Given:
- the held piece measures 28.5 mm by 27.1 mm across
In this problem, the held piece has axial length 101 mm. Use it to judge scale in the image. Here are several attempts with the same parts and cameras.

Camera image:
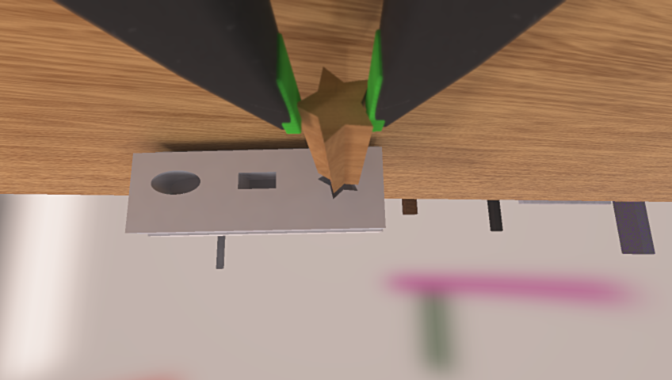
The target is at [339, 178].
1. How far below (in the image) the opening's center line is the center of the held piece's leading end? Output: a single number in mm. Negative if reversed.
0
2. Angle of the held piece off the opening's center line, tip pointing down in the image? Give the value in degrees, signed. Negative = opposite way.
0
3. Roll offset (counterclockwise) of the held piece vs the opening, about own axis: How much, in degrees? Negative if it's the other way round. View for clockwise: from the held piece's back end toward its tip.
0
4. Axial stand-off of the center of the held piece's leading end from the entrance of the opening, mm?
Can't tell exactly from nearly end-on: roughly 9 to 32 mm. A look from the side would help.

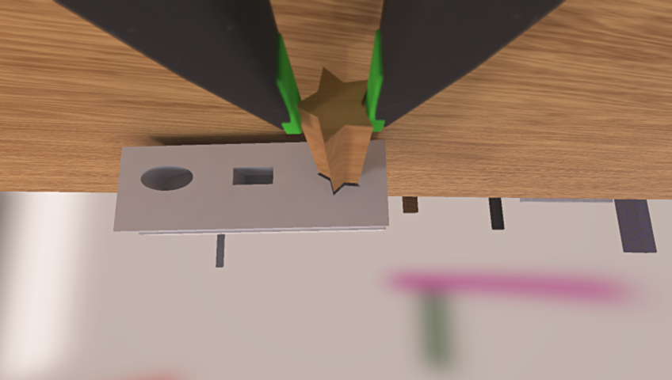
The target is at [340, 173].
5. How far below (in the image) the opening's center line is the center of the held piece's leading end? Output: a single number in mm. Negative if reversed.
0
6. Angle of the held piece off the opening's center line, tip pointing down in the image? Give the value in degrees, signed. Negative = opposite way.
0
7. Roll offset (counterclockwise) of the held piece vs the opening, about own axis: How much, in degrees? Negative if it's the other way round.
0
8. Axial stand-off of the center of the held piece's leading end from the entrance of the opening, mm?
Can't tell exactly from nearly end-on: roughly 0 to 19 mm. A look from the side would help.

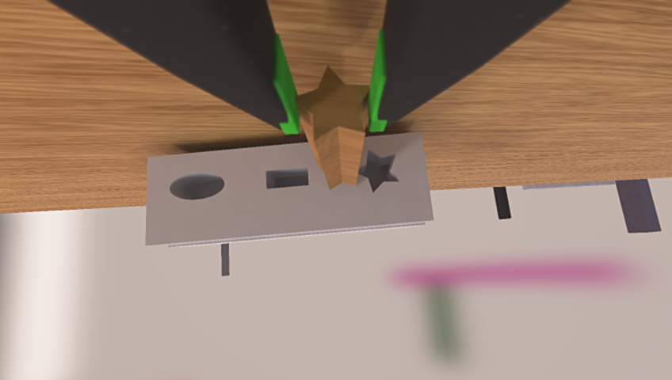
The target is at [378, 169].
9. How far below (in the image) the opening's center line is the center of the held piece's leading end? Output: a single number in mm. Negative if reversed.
1
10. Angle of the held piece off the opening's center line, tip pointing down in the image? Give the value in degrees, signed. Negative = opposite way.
0
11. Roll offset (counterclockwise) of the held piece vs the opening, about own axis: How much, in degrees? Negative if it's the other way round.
-14
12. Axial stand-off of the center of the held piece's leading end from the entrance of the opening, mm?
Can't tell exactly from nearly end-on: roughly 0 to 11 mm. A look from the side would help.

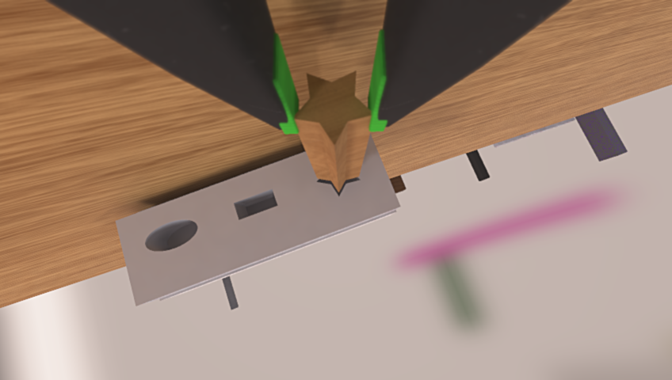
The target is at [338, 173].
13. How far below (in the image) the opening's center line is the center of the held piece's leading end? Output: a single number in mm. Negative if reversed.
0
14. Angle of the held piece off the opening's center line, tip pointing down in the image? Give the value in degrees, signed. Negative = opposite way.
0
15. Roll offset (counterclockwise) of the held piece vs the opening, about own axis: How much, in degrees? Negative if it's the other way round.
0
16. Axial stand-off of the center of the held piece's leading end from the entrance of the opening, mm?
Can't tell exactly from nearly end-on: roughly 0 to 21 mm. A look from the side would help.

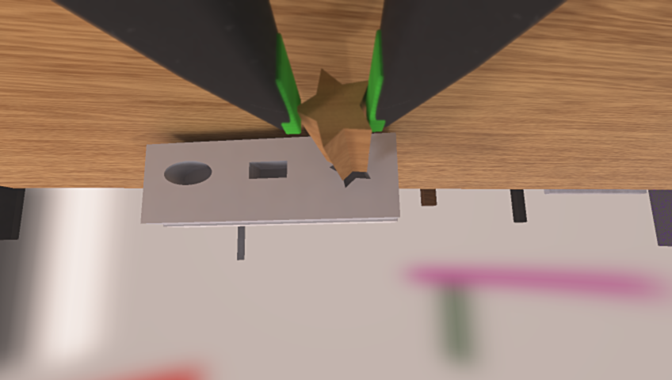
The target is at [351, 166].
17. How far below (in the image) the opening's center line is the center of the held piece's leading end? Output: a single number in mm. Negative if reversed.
-2
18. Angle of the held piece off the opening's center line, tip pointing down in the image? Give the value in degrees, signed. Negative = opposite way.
-4
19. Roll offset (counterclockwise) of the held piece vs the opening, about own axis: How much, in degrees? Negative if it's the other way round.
0
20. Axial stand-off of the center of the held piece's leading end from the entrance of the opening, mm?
Can't tell exactly from nearly end-on: roughly 1 to 24 mm. A look from the side would help.

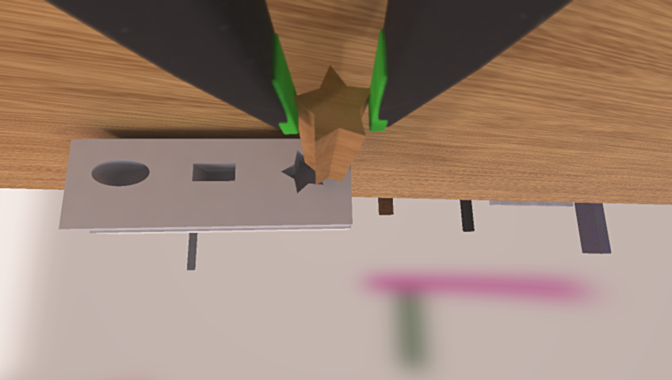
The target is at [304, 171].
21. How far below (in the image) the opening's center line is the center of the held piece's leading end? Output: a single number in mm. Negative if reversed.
-2
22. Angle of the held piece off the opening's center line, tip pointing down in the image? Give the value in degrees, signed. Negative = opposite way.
-2
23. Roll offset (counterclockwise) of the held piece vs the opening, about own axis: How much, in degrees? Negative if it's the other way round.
-11
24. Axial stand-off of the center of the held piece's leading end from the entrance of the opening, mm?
Can't tell exactly from nearly end-on: roughly 0 to 18 mm. A look from the side would help.

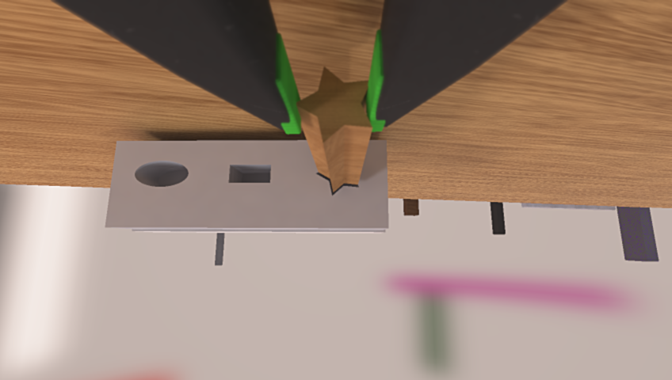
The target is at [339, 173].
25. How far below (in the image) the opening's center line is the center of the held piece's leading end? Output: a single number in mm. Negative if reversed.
-1
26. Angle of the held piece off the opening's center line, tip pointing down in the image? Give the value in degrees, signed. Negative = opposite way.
0
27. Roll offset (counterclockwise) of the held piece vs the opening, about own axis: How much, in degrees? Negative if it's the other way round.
0
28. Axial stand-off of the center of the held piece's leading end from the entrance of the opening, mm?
Can't tell exactly from nearly end-on: roughly 0 to 13 mm. A look from the side would help.

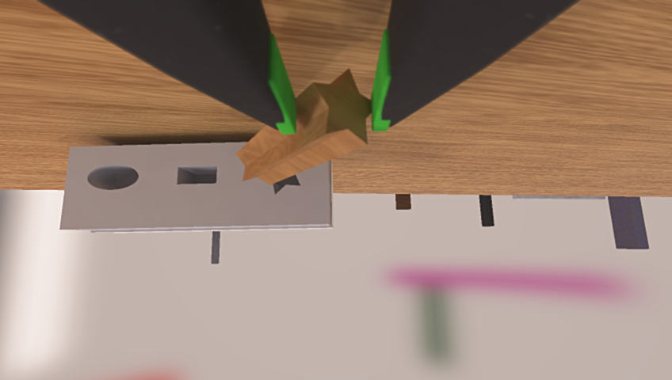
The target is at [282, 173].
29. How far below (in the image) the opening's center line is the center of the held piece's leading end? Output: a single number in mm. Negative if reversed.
0
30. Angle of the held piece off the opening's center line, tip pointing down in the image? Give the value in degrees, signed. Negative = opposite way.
0
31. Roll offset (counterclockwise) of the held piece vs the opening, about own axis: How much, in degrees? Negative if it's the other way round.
-21
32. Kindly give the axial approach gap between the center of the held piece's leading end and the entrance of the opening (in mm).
26 mm
